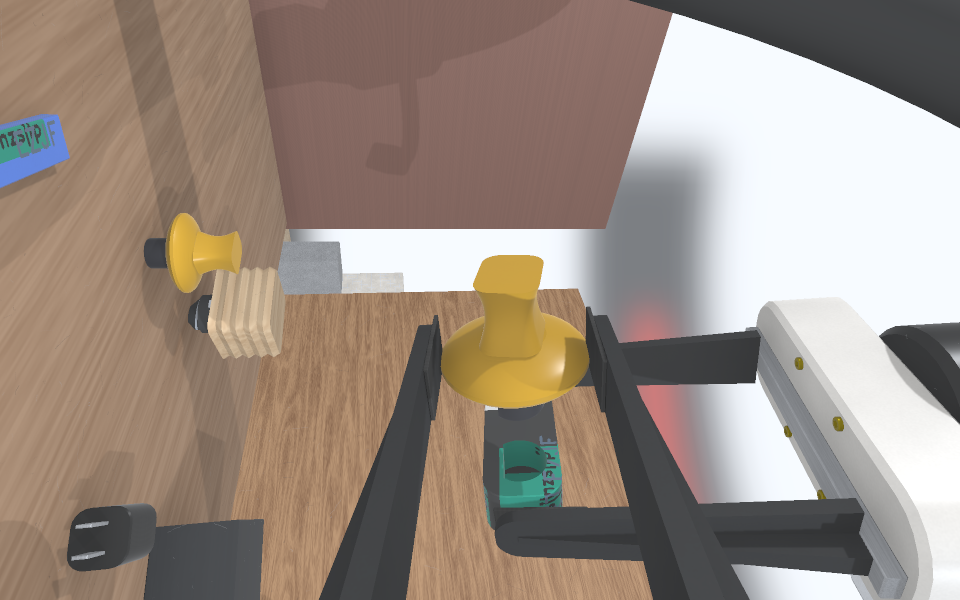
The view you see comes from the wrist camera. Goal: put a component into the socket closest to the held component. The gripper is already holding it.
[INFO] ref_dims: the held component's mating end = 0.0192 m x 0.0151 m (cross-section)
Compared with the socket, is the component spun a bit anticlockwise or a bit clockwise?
clockwise
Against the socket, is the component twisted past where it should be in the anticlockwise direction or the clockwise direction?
clockwise
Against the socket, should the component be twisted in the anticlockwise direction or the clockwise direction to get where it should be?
anticlockwise
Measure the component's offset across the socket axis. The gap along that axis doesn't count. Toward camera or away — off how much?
8.2 mm away from the camera.
